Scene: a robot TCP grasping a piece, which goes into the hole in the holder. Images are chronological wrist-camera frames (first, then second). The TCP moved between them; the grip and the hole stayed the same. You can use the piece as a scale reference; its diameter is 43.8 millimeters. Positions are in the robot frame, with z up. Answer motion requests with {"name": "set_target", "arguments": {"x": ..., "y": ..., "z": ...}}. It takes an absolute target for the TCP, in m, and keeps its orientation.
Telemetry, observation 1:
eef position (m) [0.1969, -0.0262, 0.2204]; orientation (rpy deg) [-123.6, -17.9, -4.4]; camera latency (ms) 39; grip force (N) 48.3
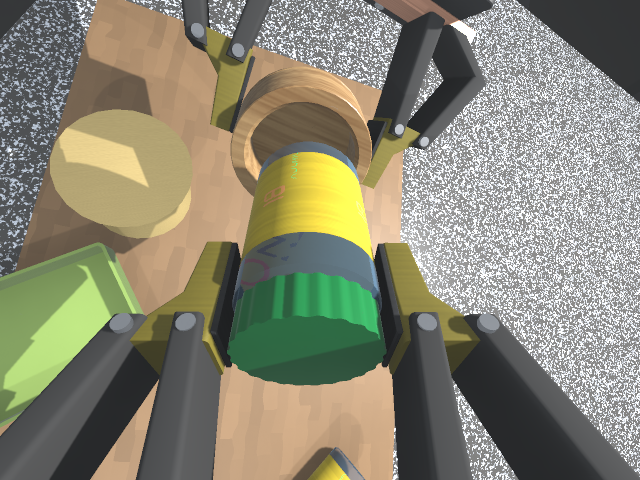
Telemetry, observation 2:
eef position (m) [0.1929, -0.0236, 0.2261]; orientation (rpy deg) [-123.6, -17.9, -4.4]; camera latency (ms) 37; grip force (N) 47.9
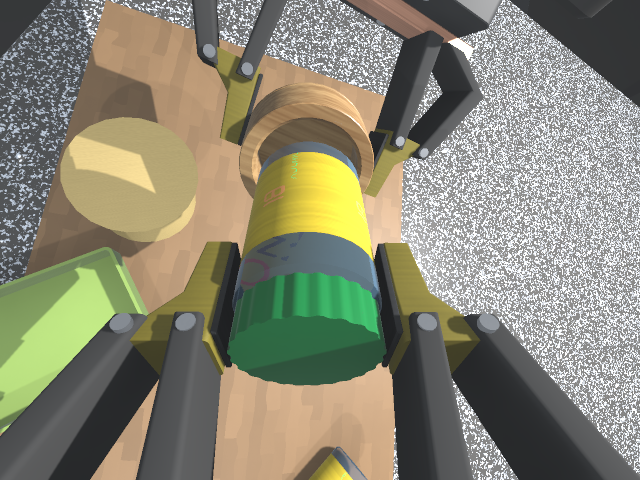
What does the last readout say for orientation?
[-123.6, -17.9, -4.4]

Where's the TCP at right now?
[0.1929, -0.0236, 0.2261]
